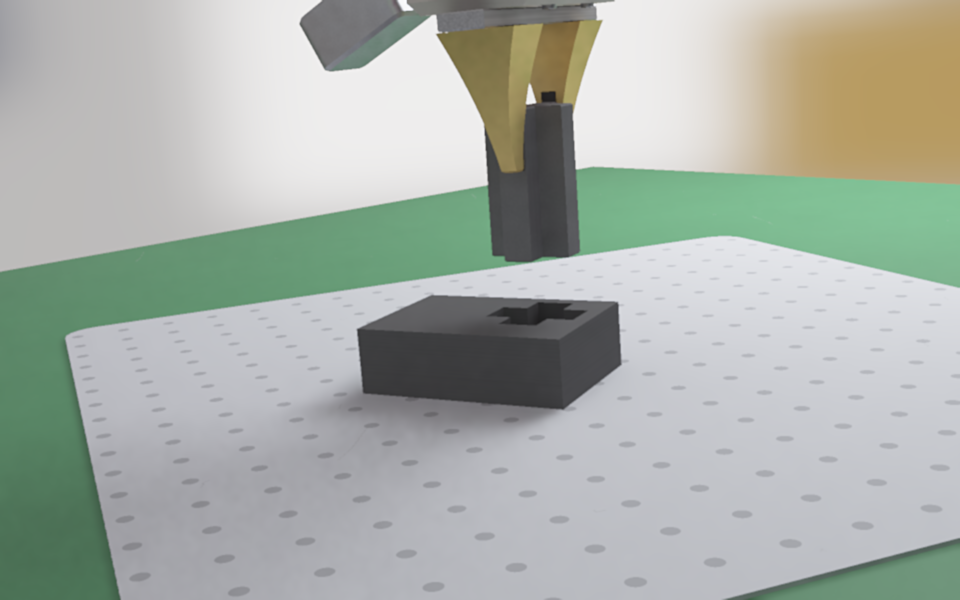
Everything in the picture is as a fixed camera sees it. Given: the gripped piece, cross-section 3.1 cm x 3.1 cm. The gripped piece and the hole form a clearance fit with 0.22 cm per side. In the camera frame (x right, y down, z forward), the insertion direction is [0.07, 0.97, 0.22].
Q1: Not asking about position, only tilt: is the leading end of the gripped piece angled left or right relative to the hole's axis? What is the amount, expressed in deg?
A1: 0 deg
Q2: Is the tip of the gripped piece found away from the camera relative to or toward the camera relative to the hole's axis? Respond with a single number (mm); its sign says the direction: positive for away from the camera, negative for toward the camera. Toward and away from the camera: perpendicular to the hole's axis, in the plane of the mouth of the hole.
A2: 0
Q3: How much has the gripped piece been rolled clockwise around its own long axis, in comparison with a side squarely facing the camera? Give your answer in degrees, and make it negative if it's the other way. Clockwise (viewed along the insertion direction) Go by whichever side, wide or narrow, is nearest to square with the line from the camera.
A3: 25
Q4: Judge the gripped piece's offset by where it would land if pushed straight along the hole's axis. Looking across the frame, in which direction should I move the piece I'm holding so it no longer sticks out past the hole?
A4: To the left.
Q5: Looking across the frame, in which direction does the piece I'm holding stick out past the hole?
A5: To the right.
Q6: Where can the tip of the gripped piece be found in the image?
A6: [536, 254]
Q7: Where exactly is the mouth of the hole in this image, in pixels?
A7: [537, 313]
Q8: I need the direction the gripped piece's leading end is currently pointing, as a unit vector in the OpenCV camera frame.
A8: [0.07, 0.98, 0.21]
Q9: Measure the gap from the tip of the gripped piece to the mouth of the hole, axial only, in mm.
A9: 22 mm
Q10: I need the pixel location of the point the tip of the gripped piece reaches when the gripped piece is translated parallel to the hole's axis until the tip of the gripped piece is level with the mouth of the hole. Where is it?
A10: [539, 313]
